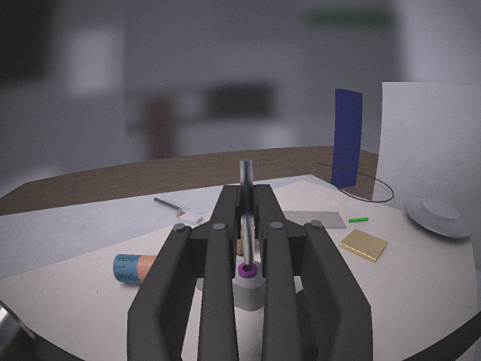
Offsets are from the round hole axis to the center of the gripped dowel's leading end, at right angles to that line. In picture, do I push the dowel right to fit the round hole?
No
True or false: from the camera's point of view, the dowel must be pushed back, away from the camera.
False
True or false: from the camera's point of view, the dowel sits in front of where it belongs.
False
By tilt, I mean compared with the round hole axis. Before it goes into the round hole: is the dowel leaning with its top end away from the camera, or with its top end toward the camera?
away
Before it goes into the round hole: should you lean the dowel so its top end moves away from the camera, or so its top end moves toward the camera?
toward
